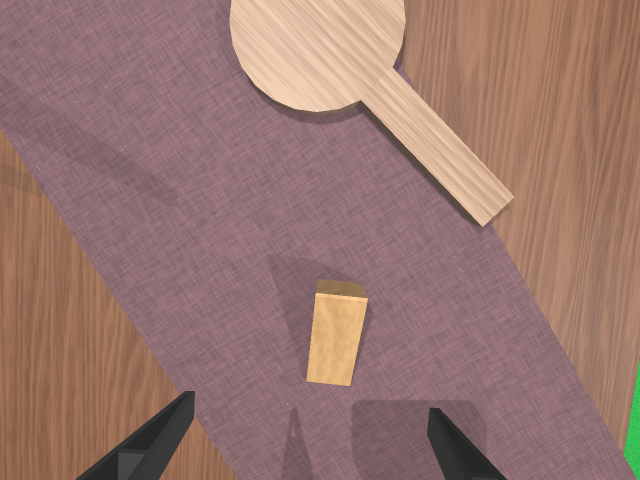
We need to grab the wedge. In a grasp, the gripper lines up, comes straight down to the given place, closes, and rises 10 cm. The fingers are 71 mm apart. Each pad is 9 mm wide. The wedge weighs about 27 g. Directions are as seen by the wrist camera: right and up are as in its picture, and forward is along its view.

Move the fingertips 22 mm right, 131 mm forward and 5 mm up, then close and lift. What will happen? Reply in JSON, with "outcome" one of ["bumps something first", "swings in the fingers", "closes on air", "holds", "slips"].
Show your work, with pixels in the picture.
Open fingertips: (294, 312) and (408, 319)
Their height above the table: 16 mm
Way in: clear.
The fingers overlap it by 17 mm from their tips.
Width at the pads: 29 mm
Once gripped, the pads press on it head-on.
Weight: about 27 g
Center of mass: (335, 323), 7 mm horizontally from the middle of where it's gripped
The pads can hold that.
Answer: {"outcome": "holds"}
